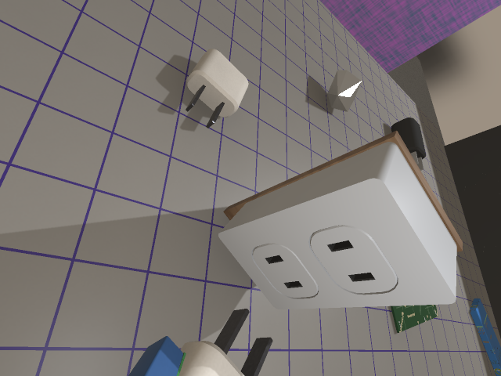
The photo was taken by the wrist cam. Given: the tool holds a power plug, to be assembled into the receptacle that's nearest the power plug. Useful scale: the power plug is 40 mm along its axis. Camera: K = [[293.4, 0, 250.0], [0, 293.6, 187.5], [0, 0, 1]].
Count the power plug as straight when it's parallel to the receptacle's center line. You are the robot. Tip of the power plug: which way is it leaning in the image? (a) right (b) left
b
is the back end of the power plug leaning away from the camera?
no
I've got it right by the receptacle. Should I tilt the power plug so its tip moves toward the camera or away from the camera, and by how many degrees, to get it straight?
Tip toward the camera, 4°
